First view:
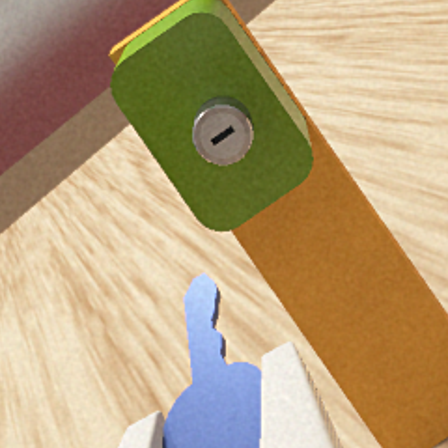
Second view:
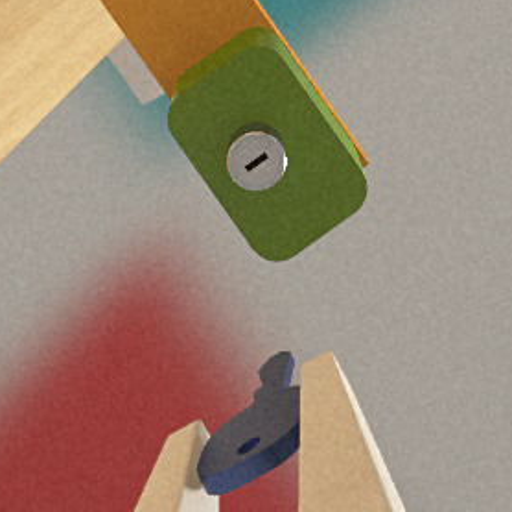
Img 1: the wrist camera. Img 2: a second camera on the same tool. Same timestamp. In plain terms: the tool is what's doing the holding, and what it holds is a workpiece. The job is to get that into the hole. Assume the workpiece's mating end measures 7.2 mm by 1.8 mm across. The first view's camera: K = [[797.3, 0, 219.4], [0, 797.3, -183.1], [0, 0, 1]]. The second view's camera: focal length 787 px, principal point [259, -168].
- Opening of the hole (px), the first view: [222, 135]
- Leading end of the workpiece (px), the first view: [201, 279]
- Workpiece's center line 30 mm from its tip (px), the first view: [221, 434]
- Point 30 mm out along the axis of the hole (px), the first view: [220, 182]
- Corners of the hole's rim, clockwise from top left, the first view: [210, 139], [231, 125], [235, 131], [214, 145]
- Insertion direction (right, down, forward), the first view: [0.02, 0.00, 1.00]
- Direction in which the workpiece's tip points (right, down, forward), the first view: [-0.13, -0.24, 0.96]
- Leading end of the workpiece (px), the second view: [277, 359]
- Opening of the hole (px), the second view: [256, 162]
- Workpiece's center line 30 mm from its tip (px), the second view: [257, 437]
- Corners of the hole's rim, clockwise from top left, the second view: [244, 166], [264, 151], [269, 157], [248, 172]
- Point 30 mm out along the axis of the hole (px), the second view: [258, 211]
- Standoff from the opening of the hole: 79.7 mm
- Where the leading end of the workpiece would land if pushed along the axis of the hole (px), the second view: [265, 176]
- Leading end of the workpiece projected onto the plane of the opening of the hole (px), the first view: [213, 121]
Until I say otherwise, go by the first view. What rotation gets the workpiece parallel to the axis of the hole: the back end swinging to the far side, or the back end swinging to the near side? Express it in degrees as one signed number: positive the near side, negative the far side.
14
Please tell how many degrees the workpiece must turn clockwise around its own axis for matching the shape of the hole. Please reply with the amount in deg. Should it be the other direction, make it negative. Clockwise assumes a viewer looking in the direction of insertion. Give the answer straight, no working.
-7
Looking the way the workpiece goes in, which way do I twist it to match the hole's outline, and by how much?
Counterclockwise, 7°
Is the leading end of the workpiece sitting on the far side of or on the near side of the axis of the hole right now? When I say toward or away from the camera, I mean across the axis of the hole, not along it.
Near side
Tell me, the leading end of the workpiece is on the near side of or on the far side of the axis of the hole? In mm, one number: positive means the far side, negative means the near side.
-3.9
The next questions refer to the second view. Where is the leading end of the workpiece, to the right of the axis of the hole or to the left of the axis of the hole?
Right
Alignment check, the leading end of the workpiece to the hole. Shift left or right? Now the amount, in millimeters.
Left, 2.3 mm
